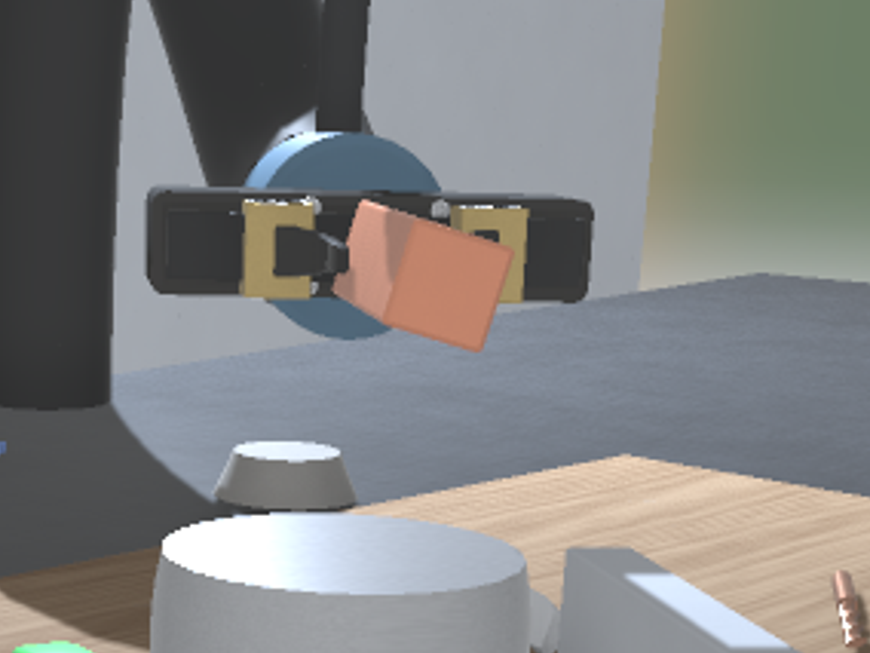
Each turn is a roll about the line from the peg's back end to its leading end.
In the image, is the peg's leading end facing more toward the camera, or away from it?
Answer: toward
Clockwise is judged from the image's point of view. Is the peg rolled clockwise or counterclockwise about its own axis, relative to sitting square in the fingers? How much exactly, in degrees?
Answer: 15.5° clockwise
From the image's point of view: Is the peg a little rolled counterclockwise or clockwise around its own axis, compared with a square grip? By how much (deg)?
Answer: 15.5° clockwise
